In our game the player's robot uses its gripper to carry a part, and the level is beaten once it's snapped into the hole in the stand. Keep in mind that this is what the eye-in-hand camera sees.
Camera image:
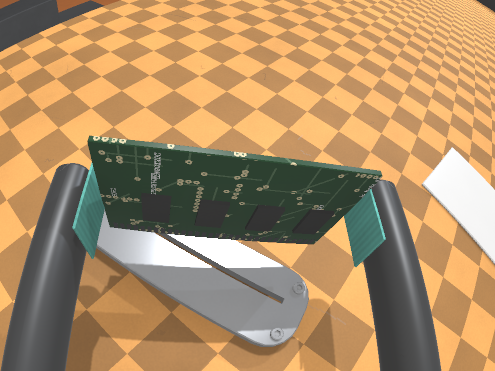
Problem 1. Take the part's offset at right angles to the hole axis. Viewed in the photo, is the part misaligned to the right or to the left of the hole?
Right
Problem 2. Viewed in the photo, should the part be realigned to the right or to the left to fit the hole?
Left
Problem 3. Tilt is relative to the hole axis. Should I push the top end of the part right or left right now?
Left
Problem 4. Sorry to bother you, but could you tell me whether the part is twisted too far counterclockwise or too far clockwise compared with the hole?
Counterclockwise
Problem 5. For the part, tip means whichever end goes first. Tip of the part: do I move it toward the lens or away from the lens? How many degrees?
Toward the lens, 3°
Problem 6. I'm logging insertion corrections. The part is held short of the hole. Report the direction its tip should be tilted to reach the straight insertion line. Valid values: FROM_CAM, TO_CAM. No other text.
TO_CAM
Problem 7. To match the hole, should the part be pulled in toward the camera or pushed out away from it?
Pulled in
